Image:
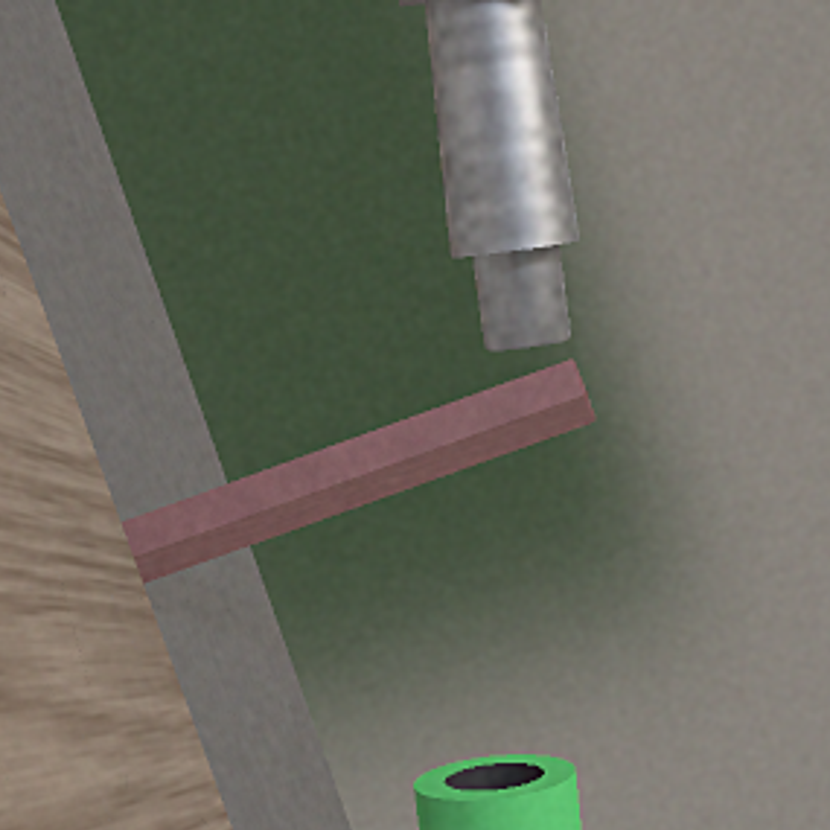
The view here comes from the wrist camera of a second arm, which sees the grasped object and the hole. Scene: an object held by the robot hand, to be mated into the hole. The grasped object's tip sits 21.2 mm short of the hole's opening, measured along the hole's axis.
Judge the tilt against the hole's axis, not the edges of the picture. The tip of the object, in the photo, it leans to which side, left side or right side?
right
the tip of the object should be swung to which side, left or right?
left
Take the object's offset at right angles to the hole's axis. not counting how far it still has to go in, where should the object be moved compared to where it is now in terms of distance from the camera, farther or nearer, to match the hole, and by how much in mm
nearer, 9.3 mm
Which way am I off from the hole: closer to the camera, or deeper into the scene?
Deeper into the scene.
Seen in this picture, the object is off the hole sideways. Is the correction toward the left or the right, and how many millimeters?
Toward the left, 4.1 mm
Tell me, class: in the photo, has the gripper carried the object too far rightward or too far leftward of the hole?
It has carried it too far rightward.
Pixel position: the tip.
x=528, y=344
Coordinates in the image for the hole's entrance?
x=494, y=776
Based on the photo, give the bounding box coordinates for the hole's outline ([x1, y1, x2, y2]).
[444, 762, 544, 791]
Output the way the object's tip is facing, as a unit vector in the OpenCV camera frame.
[0.13, 0.94, 0.31]
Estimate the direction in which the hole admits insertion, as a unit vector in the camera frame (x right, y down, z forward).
[0.09, 0.95, 0.31]
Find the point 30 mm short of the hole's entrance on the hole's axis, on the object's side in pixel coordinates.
x=430, y=179
